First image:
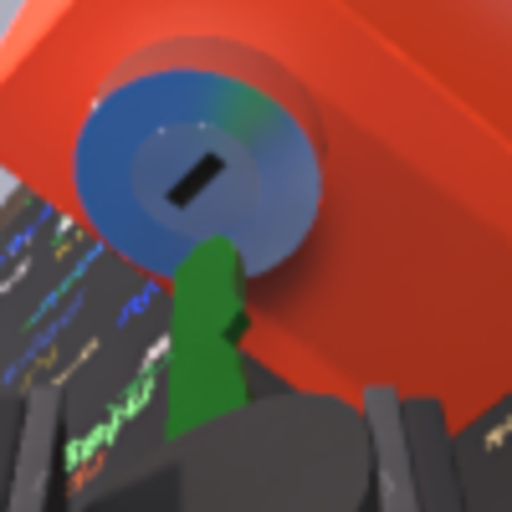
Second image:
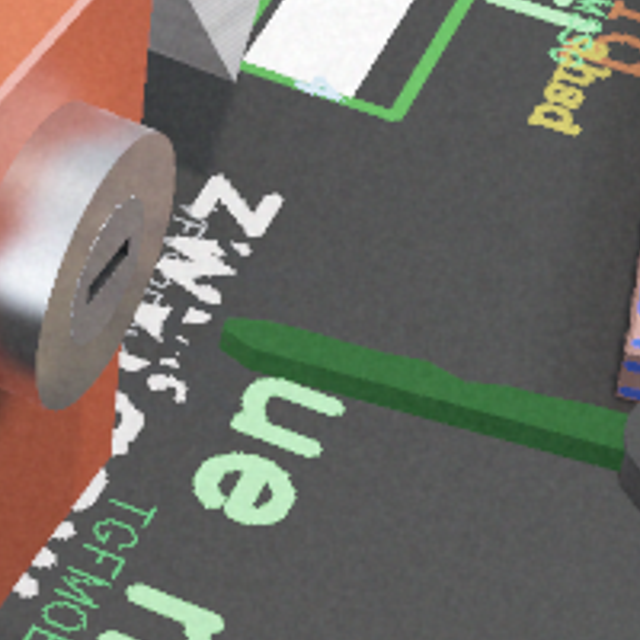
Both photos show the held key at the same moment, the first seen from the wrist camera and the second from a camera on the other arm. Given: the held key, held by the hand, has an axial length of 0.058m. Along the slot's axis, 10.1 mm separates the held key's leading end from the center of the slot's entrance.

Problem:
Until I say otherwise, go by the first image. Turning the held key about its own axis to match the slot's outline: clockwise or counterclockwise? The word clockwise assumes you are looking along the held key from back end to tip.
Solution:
Counterclockwise

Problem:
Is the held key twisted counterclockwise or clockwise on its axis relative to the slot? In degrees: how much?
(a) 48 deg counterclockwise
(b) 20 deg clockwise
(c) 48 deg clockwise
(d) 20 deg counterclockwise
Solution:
b

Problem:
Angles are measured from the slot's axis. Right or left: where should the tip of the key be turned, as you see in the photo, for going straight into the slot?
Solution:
right

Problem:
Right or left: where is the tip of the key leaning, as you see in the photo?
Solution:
left

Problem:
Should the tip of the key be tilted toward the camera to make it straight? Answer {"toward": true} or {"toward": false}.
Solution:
{"toward": true}

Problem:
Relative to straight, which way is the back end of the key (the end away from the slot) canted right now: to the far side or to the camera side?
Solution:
Camera side
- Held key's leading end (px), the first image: (213, 246)
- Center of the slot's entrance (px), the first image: (195, 180)
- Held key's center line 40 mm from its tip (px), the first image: (213, 491)
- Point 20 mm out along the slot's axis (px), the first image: (159, 299)
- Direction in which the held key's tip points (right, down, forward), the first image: [0.00, -0.32, 0.95]
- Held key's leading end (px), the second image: (223, 332)
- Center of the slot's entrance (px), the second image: (107, 271)
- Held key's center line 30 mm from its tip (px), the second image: (586, 432)
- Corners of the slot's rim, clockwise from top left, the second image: (129, 234), (127, 255), (85, 308), (87, 287)
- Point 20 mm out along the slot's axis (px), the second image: (329, 364)
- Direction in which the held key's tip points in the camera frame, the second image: [-0.95, -0.23, 0.23]
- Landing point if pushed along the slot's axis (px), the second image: (113, 286)
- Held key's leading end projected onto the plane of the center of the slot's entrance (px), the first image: (228, 189)

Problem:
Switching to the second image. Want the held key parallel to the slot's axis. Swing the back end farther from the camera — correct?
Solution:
No

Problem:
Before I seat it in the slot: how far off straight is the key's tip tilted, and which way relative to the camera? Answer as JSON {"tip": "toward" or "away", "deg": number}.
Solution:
{"tip": "toward", "deg": 9}

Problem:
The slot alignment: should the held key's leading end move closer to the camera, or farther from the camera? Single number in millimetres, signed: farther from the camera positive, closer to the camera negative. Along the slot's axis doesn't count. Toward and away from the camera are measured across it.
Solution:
-3.2
